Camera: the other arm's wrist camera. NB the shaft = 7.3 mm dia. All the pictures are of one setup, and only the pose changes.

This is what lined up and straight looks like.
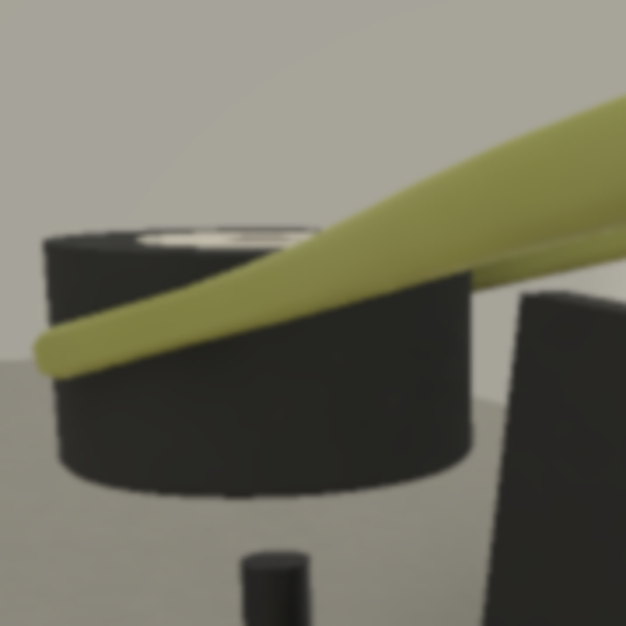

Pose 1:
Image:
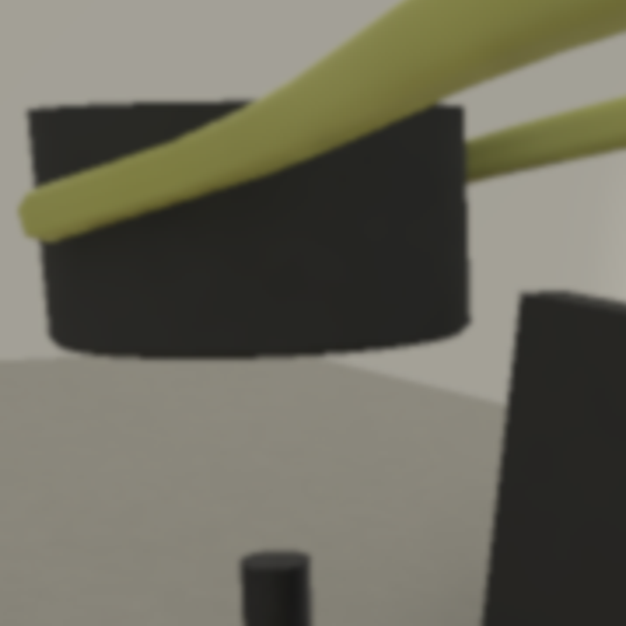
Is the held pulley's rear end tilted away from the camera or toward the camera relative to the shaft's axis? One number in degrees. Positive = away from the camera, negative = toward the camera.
1
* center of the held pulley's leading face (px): (265, 335)

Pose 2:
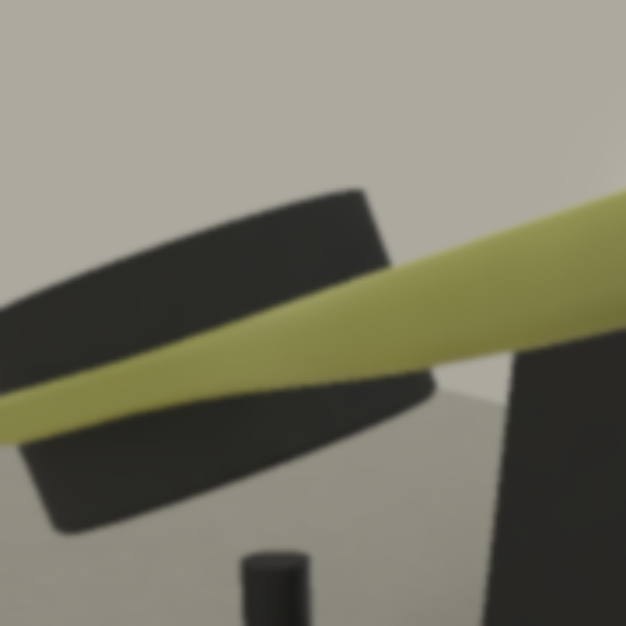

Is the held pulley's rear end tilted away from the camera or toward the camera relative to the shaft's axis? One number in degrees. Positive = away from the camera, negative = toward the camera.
8
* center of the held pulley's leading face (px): (252, 462)

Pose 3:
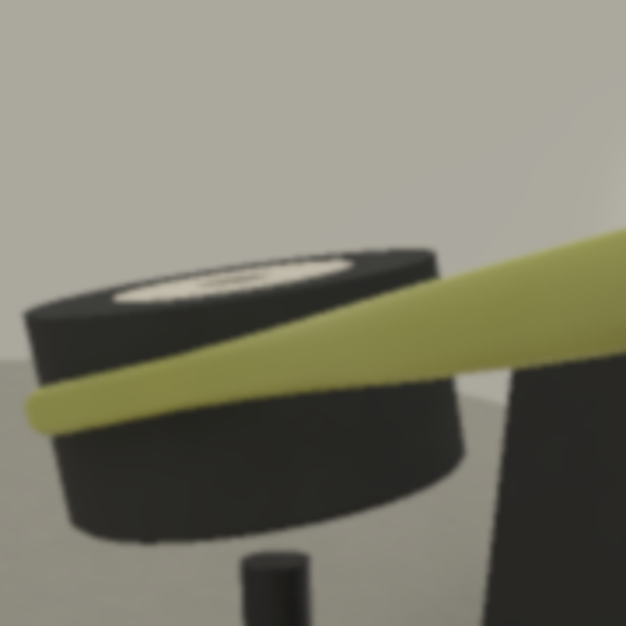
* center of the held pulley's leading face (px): (273, 487)

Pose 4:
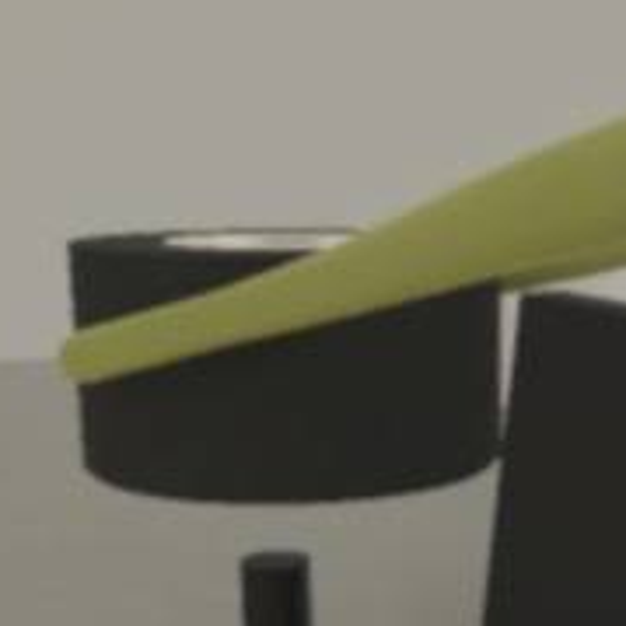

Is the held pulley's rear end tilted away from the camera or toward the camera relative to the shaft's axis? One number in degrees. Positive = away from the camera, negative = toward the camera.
0
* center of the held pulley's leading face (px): (297, 459)

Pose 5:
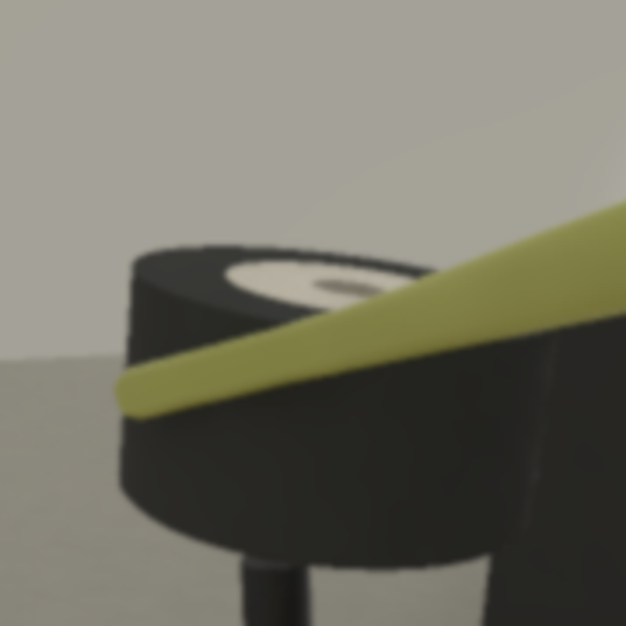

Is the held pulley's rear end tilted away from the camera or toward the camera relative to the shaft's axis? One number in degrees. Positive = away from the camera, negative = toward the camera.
-5
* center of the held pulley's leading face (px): (328, 499)

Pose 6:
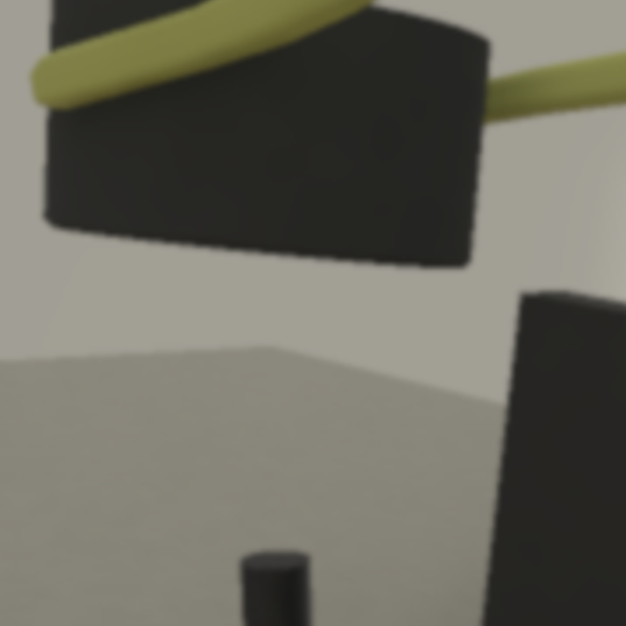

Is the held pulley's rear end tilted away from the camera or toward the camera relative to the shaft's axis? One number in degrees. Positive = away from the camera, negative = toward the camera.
2
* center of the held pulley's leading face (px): (263, 248)

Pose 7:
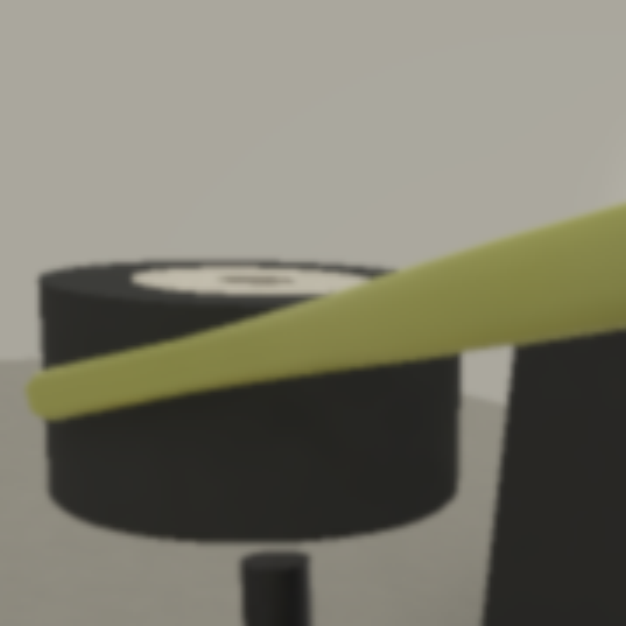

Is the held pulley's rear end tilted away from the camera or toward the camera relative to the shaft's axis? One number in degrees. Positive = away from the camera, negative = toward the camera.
-1
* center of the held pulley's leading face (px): (258, 491)
